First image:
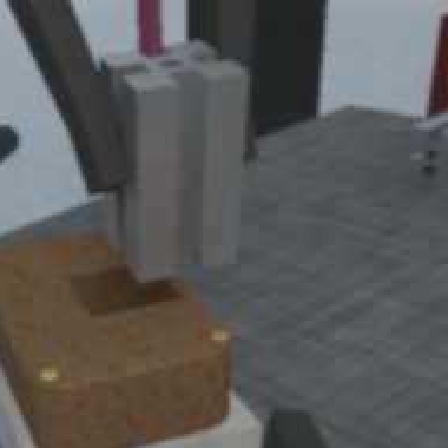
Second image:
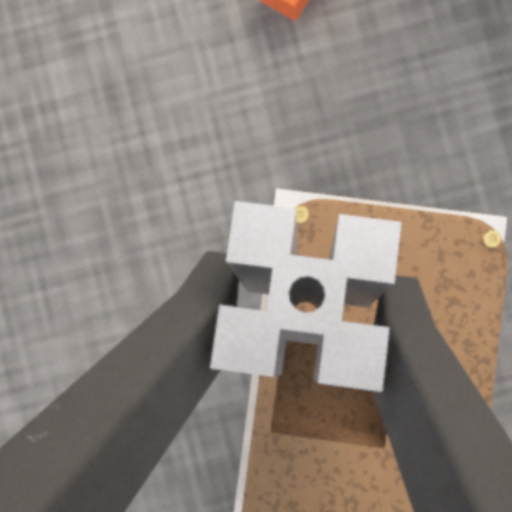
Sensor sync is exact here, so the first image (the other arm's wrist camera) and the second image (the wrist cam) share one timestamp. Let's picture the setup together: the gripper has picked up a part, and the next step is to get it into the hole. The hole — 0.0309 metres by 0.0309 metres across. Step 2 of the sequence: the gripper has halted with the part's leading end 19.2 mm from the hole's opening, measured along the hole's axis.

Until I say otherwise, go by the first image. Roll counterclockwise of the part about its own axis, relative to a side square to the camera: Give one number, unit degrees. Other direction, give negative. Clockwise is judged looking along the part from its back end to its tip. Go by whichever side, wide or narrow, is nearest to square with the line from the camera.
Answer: +23
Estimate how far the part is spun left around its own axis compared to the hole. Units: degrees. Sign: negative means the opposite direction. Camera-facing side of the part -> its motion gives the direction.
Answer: 0
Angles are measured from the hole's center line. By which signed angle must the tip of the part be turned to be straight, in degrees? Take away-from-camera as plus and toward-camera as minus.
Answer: -6°
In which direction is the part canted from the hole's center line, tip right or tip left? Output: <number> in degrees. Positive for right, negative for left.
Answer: -1
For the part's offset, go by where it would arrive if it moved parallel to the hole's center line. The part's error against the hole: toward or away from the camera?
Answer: Toward
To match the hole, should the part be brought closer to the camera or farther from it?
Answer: Farther
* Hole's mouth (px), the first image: [122, 287]
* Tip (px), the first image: [168, 248]
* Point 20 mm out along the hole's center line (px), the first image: [119, 231]
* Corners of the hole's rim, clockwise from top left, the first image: [64, 278], [149, 261], [183, 297], [91, 317]
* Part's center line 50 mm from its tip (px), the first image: [170, 83]
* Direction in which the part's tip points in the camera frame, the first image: [0.05, 0.78, 0.62]
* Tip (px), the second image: [305, 315]
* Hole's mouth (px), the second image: [334, 383]
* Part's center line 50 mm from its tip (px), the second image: [306, 297]
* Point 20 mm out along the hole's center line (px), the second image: [335, 393]
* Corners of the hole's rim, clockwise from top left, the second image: [285, 318], [399, 333], [384, 448], [270, 432]
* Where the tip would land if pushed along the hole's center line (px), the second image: [307, 312]
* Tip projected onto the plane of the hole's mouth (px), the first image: [169, 304]
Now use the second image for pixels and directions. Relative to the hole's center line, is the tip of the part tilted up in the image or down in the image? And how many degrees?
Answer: Down, 6 degrees
